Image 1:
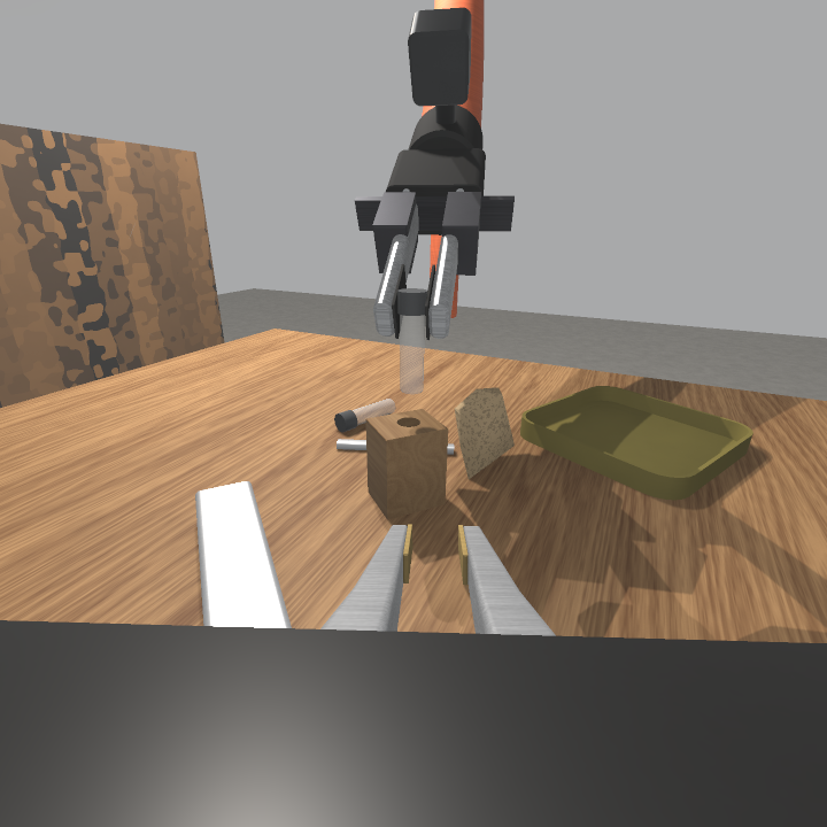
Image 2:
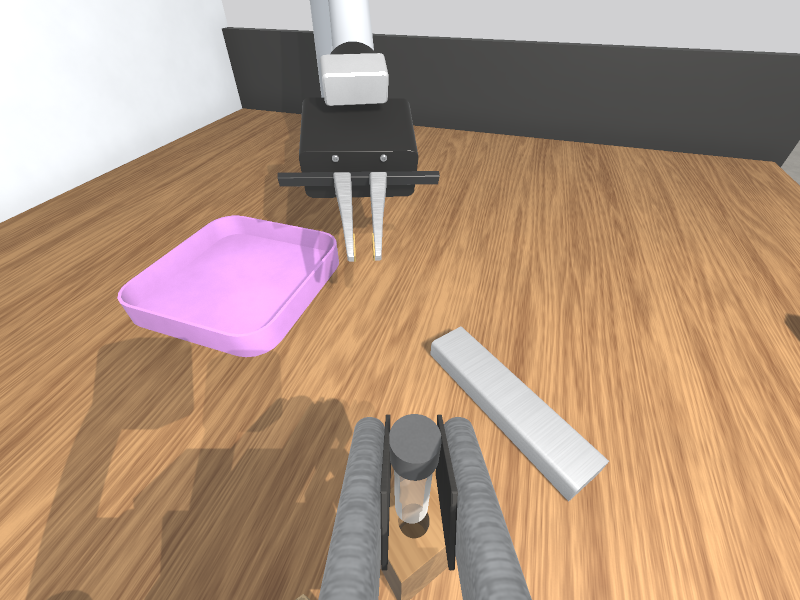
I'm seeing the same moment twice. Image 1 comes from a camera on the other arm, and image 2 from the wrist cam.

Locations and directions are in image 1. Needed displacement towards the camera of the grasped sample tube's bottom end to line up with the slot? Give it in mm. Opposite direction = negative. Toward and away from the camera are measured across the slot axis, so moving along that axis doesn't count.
+0.6

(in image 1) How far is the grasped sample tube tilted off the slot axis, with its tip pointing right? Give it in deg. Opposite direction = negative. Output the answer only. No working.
0

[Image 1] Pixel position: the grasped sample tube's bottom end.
(411, 390)

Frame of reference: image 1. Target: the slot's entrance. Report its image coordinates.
(408, 422)

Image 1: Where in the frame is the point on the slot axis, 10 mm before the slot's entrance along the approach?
(408, 405)

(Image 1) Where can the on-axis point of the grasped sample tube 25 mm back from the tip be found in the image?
(412, 346)

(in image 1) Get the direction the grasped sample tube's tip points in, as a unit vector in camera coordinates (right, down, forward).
[0.00, 0.92, 0.38]

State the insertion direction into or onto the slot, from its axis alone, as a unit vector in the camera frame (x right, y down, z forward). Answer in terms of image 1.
[0.00, 0.92, 0.38]

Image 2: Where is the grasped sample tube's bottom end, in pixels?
(411, 506)

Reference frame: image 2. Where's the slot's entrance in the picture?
(413, 520)

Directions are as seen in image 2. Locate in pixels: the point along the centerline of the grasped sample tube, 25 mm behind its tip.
(412, 479)

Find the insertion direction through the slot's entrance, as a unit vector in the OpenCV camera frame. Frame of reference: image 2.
[0.00, 0.74, 0.67]

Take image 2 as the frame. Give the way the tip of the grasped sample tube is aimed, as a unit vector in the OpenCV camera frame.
[0.00, 0.74, 0.67]

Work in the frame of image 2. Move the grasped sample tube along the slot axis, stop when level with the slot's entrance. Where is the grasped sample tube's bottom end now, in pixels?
(410, 522)

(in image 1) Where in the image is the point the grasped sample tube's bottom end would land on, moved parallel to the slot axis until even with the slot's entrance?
(411, 421)
